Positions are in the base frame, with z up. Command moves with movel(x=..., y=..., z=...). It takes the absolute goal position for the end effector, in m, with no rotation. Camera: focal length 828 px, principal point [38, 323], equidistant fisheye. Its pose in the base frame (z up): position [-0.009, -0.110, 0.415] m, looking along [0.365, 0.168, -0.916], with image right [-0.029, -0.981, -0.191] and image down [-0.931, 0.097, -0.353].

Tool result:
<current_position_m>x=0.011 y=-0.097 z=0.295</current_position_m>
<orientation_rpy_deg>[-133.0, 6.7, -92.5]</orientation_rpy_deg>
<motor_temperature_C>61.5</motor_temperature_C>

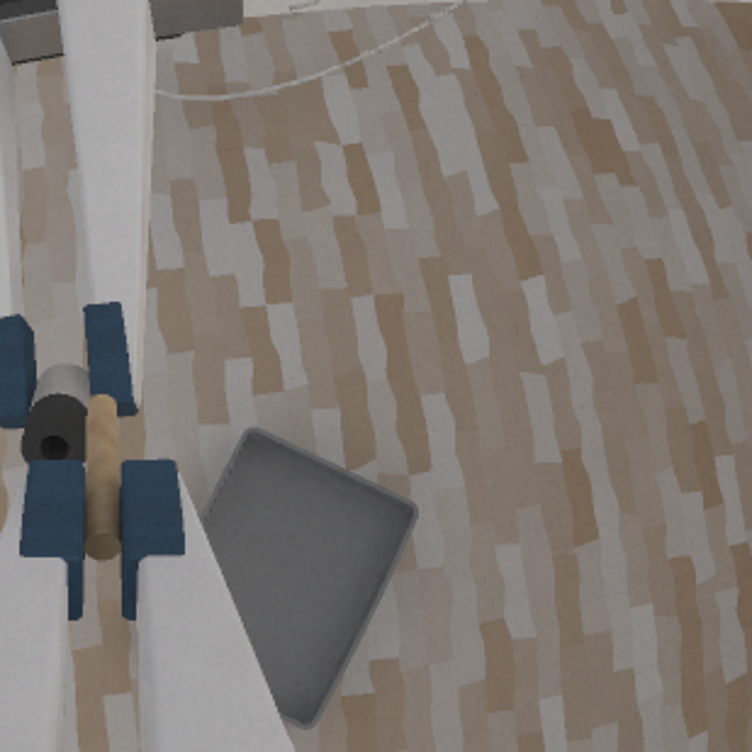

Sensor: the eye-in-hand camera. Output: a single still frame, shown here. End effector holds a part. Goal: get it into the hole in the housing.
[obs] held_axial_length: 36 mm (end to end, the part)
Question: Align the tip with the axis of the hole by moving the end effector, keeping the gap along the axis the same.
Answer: movel(x=0.005, y=-0.087, z=0.289)
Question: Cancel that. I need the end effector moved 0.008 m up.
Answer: movel(x=0.011, y=-0.097, z=0.303)
